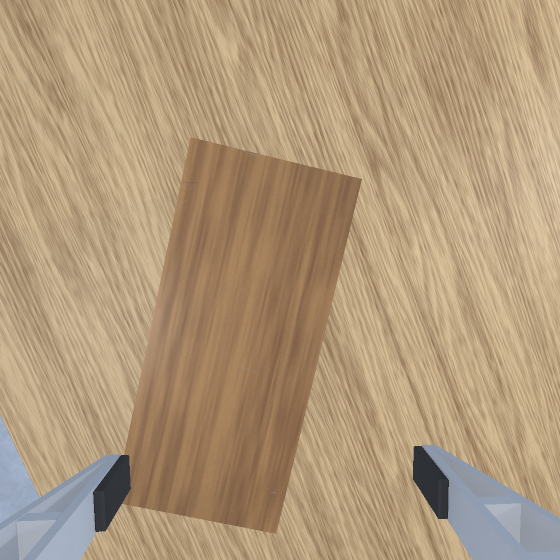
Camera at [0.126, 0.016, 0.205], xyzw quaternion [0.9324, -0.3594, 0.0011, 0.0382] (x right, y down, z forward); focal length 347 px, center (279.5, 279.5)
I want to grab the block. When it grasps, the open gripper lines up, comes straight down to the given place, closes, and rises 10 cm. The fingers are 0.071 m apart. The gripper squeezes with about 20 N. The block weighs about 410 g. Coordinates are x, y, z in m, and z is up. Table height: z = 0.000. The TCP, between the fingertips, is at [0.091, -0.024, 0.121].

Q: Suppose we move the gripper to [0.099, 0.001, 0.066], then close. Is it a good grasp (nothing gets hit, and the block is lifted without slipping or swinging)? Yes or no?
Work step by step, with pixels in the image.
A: Open fingertips: [153, 329] and [329, 326]
Their height above the table: 0.066 m
Way in: clear.
The fingers overlap it by 0.013 m from their tips.
Width at the pads: 0.065 m
Once gripped, the pads press on it about 15° from head-on.
Weight: about 410 g
Center of mass: [243, 323], 0.004 m horizontally from the middle of where it's gripped
The pads can hold that.
Answer: Yes

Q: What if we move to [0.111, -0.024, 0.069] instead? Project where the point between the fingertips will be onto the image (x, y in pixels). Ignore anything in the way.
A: [308, 355]

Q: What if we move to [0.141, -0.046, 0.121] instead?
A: [476, 396]

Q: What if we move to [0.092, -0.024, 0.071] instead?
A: [273, 388]

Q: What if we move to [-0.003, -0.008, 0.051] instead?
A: [93, 484]
